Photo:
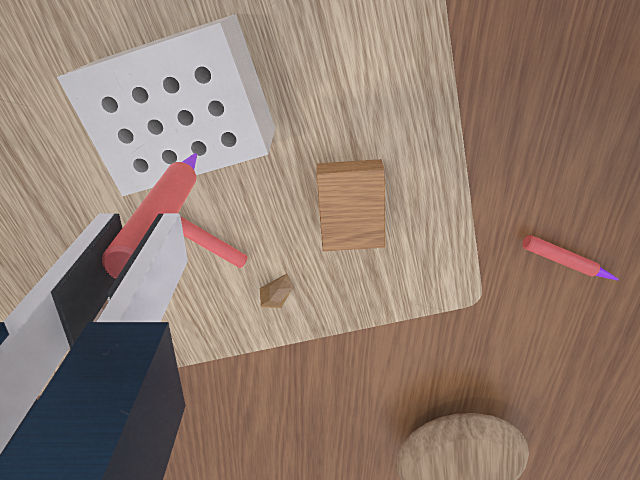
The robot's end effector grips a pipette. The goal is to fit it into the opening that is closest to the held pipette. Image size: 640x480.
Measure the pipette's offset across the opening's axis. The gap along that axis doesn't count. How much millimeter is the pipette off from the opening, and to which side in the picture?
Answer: 4.0 mm to the right
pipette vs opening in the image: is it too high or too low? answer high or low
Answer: low
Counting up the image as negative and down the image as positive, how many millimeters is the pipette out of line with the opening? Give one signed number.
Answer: +1.3 mm
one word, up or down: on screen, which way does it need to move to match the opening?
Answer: up
